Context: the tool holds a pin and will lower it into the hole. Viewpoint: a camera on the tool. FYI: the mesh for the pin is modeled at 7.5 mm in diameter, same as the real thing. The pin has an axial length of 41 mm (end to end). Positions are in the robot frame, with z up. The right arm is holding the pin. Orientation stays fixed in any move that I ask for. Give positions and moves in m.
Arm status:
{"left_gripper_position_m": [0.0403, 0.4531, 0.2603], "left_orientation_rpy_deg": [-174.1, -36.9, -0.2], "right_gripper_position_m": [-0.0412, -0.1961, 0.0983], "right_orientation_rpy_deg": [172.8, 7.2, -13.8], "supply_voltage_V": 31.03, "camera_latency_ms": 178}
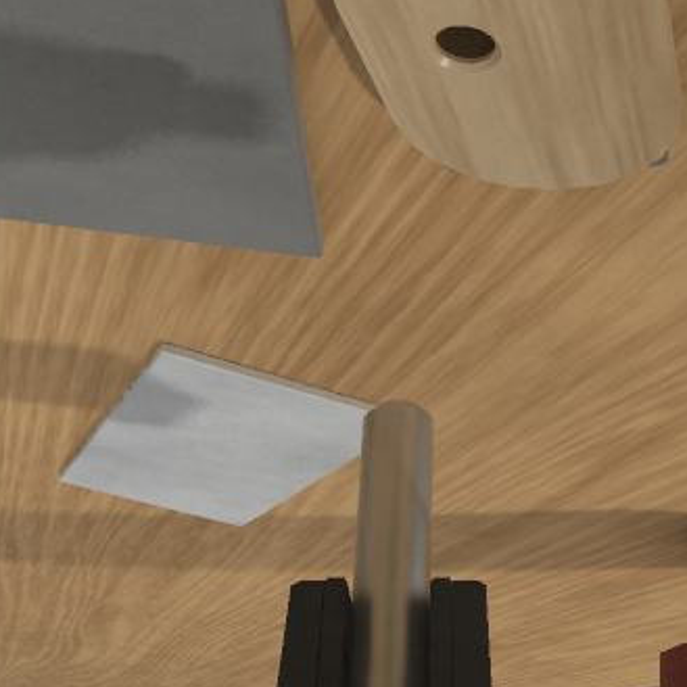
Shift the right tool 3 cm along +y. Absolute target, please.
[-0.0412, -0.1661, 0.0983]
